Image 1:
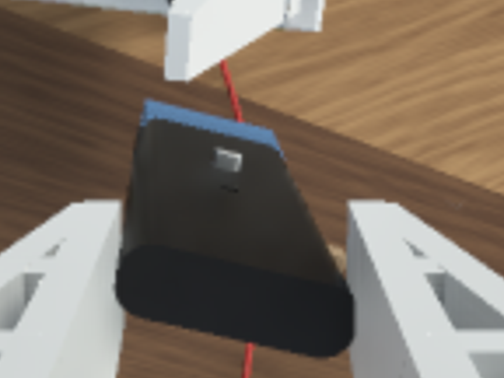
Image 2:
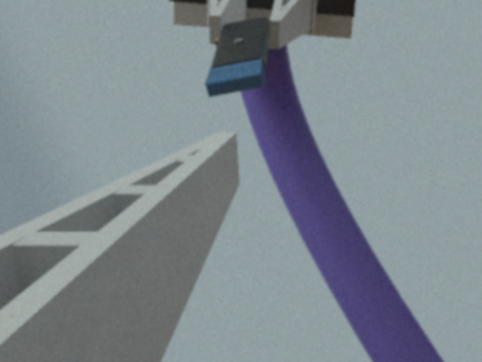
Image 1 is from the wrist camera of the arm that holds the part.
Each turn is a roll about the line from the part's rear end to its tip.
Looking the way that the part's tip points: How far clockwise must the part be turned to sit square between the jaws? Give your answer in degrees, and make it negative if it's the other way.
-15

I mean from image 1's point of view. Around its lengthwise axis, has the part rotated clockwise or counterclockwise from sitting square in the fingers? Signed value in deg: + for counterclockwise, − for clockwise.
-15

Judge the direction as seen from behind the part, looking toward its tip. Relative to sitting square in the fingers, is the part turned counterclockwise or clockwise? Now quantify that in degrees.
15° clockwise
